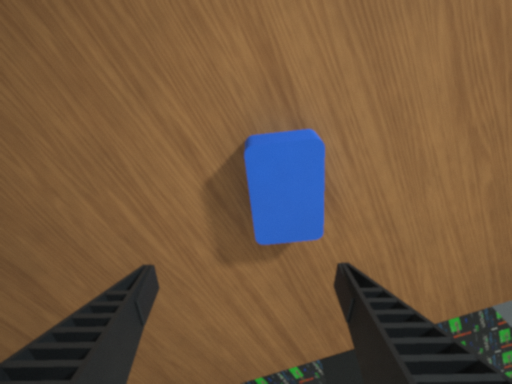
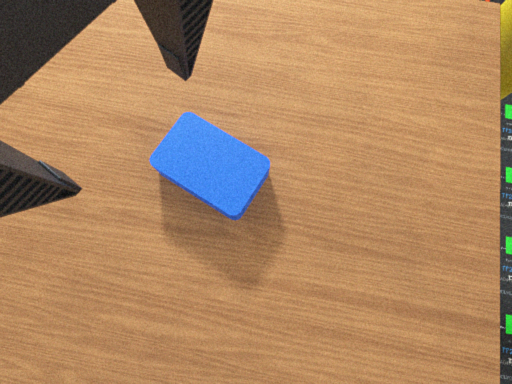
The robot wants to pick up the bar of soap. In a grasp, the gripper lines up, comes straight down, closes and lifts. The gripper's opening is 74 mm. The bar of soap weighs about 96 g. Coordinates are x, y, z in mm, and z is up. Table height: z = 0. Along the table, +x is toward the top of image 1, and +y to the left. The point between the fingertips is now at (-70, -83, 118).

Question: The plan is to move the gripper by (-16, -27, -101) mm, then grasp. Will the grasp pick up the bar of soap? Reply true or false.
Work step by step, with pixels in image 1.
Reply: Open fingertips: (236, 194) and (330, 193)
Their height above the table: 17 mm
Way in: clear.
The fingers overlap it by 8 mm from their tips.
Width at the pads: 56 mm
Once gripped, the pads press on it about 5° from head-on.
Weight: about 96 g
Center of mass: (285, 189), 2 mm horizontally from the middle of where it's gripped
The pads can hold that.
Answer: true

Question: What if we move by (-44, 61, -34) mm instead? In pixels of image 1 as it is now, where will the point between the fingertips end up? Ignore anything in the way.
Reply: (147, 289)

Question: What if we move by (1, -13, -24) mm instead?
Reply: (274, 237)

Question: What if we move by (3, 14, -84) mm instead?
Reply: (228, 181)

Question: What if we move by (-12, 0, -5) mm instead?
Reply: (247, 286)
